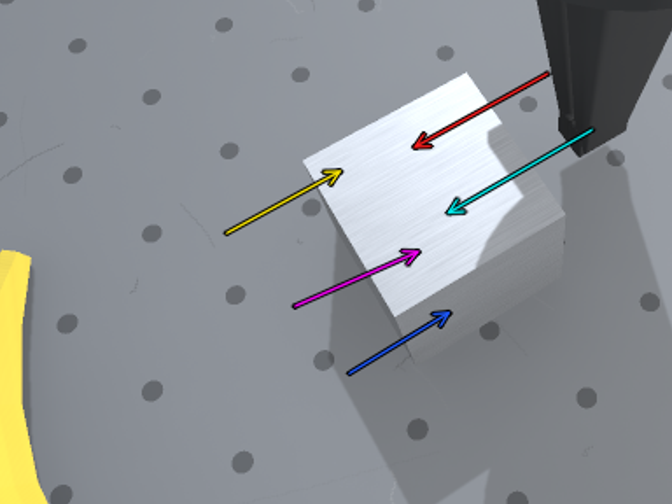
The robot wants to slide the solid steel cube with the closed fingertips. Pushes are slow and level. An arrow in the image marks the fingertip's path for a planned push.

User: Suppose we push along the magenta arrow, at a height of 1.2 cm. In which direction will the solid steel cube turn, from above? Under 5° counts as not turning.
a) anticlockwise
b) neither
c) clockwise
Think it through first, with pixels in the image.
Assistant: The push goes from (294, 306) to (417, 251).
In the image, it goes mostly right.
The center of mass is at (440, 222). Projected to the push's height, it's at (444, 239).
The push's line passes through the center of mass.
Pushing right, through the center of mass, slides it with almost no turn.
Answer: b
